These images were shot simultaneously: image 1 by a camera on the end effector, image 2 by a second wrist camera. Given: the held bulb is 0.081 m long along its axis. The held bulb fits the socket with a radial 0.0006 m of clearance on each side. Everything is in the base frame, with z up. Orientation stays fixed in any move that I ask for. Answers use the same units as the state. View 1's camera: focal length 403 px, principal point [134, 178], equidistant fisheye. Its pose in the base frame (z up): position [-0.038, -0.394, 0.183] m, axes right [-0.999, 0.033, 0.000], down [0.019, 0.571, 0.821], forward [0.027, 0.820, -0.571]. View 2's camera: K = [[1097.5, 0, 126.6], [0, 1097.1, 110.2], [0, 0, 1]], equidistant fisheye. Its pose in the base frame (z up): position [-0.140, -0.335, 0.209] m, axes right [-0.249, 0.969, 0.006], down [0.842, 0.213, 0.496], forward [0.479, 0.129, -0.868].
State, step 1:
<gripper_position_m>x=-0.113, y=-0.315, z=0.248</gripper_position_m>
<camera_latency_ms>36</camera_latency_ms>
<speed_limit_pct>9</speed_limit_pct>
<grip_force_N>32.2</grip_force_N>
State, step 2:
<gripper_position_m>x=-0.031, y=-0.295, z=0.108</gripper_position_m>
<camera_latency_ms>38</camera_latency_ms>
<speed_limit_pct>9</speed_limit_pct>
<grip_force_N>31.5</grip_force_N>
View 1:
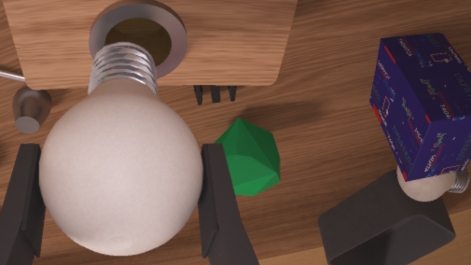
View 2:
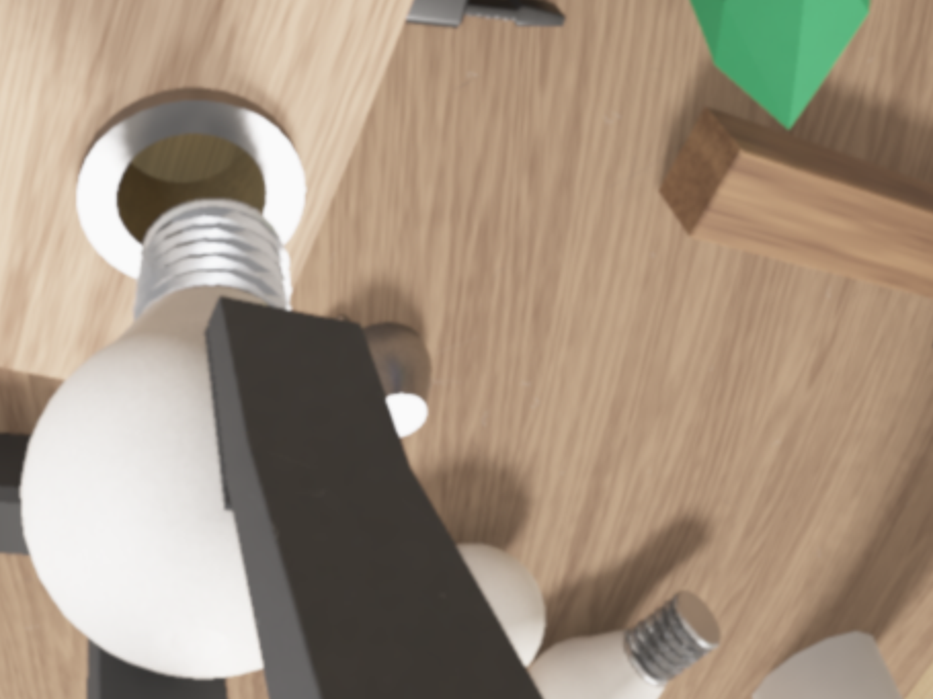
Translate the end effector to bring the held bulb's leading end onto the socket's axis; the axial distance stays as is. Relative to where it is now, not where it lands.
x=-0.006, y=-0.005, z=0.000
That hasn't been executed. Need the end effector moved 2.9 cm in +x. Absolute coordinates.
x=-0.002, y=-0.295, z=0.108
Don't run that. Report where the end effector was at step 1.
x=-0.113, y=-0.315, z=0.248
